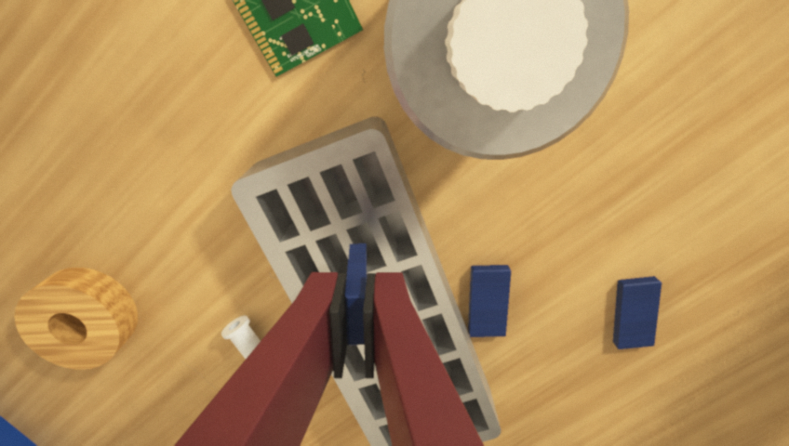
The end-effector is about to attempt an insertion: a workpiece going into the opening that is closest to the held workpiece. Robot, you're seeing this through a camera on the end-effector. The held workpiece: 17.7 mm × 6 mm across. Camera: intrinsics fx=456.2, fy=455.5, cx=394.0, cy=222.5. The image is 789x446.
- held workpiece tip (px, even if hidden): (358, 264)
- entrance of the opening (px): (366, 248)
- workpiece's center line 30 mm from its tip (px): (356, 308)
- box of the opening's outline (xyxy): [346, 222, 386, 273]
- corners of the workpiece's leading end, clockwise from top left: (351, 244), (364, 244), (365, 283), (353, 283)
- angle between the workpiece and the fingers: 3°
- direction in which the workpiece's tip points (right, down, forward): [-0.06, -0.38, 0.92]
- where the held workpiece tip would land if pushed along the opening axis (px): (360, 250)
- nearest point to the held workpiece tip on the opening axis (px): (365, 262)
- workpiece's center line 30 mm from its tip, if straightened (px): (351, 309)
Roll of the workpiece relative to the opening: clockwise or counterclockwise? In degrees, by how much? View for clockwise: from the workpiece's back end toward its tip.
clockwise, 21°
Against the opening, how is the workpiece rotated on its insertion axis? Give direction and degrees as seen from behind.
Clockwise 21°
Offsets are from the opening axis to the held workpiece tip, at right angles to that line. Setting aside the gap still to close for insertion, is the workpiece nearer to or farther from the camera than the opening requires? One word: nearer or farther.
farther
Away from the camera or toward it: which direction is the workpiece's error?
Away from the camera.
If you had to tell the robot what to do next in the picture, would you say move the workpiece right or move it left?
I'd say move it right.
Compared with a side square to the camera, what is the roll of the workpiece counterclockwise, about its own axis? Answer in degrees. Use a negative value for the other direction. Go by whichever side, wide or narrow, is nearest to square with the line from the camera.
4
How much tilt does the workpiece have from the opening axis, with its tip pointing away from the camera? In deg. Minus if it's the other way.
1
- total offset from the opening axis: 3 mm
